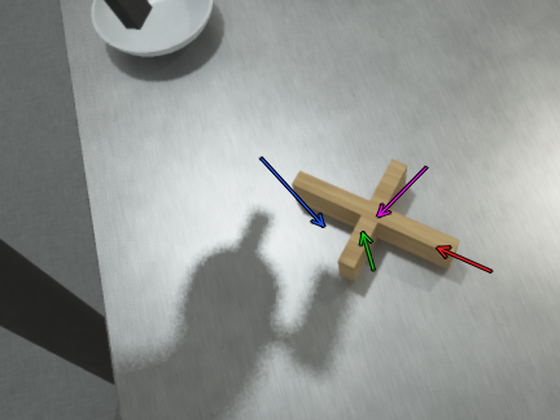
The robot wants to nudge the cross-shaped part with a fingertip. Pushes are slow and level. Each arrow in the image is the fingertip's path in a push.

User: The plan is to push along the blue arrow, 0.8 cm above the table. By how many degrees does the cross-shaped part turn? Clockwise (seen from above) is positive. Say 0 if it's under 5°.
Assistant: -15
